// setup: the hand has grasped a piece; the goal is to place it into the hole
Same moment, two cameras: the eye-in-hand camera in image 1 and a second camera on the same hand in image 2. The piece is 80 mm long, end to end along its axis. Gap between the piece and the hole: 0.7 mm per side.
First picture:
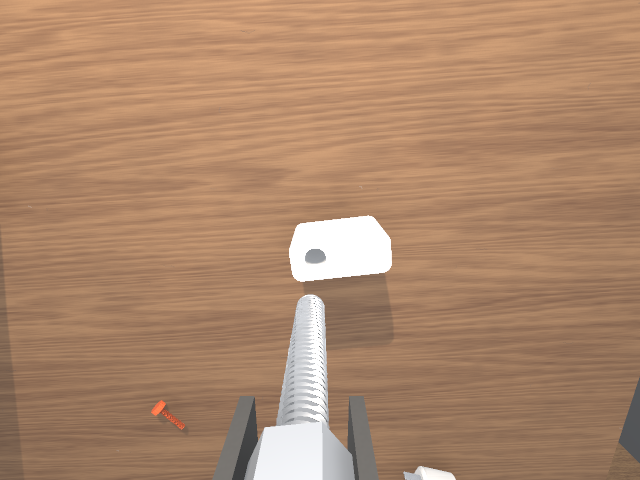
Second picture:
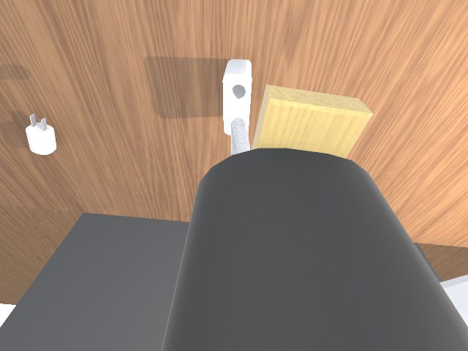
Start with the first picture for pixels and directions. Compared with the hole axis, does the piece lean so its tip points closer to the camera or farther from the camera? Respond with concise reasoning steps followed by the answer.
If it were straight, the piece would be seen about 30° from end-on
It's seen about 26° from end-on
Its tail end leans 30 - 26 = 4° closer to the camera, so its tip points farther from the camera
=> farther
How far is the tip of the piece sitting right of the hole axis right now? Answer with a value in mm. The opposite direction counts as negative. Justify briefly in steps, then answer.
Tip at (310, 306), hole at (315, 258)
Gap along the axis ≈ 63.6 mm
Pushed straight in, it lands at (313, 254)
Its miss has a component of 2.0 px left
Scale that way ≈ 1.59 px/mm
Offset = 2.0 / 1.59 = 1.3 mm
=> -1.3
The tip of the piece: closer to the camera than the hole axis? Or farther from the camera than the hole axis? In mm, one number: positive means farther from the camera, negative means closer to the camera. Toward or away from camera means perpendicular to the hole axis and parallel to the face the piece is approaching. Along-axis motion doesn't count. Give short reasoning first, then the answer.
The first picture: tip at (310, 306), hole at (315, 258)
The second picture: tip at (238, 124), hole at (238, 91)
Let g be the gap along the axis, d the offset away from the first picture's camera, and s the offset to the right in the first picture
s ≈ -1.3 mm
In the first picture it looks 20.3 mm out along the axis: 0.36 g + 0.93 d + 0.01 s = 20.3
In the second picture it looks 21.8 mm out along the axis: 0.36 g - 0.09 d + 0.93 s = 21.8
Solving: g = 63.3 mm, d = -2.6 mm
=> -2.6
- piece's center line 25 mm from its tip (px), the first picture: (308, 340)
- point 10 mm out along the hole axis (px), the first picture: (315, 264)
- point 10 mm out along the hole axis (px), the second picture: (238, 95)
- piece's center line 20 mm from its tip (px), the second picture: (239, 139)
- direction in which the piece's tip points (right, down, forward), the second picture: [-0.02, -0.68, 0.73]
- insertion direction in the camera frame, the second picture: [0.06, -0.67, 0.74]
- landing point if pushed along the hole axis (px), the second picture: (241, 91)
